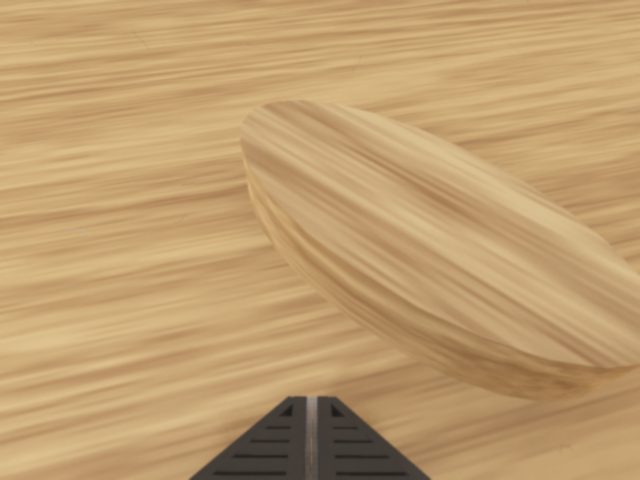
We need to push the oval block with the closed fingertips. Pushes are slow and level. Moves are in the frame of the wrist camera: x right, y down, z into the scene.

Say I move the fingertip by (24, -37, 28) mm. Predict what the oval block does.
It slides along with almost no turn.
